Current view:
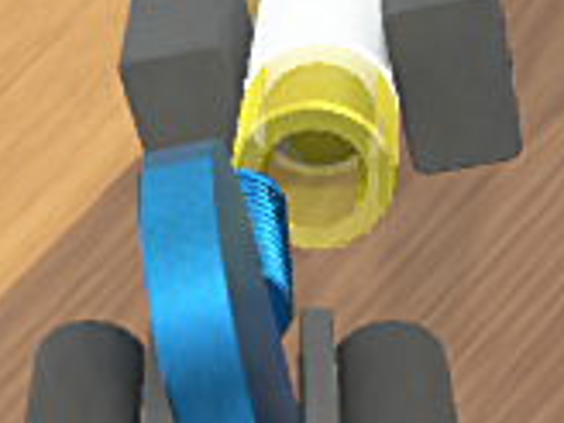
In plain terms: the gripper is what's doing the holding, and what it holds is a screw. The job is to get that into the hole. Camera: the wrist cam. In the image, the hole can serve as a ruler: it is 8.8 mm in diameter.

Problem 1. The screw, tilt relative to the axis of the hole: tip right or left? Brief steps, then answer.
Tip at (239, 211)
30 mm back along its center line: (239, 419)
If it were straight, that would be at (206, 421)
The difference has a component of 32.4 px right
At about 15.16 px/mm, that's 32.4 / 15.16 = 2.1 mm
Its back end leans asin(2.1 / 30) = 4° that way, so its tip points left
Answer: left
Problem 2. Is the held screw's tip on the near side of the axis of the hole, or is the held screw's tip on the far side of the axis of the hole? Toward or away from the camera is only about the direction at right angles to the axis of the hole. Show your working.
Tip at (239, 211), hole at (313, 179)
Gap along the axis ≈ 2.3 mm
Pushed straight in, it lands at (241, 198)
Its miss has a component of 27.0 px to the far side
Scale that way ≈ 11.23 px/mm
Offset = 27.0 / 11.23 = 2.4 mm
Answer: far side
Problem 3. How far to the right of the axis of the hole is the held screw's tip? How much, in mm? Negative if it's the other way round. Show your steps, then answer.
Tip at (239, 211), hole at (313, 179)
Gap along the axis ≈ 2.3 mm
Pushed straight in, it lands at (241, 198)
Its miss has a component of 68.9 px left
Scale that way ≈ 12.52 px/mm
Offset = 68.9 / 12.52 = 5.5 mm
Answer: -5.5
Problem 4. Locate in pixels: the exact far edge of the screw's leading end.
(234, 254)
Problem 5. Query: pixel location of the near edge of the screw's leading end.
(244, 167)
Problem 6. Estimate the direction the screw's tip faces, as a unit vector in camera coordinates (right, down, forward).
[0.00, -0.54, 0.84]
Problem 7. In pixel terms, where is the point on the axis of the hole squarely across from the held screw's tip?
(312, 193)
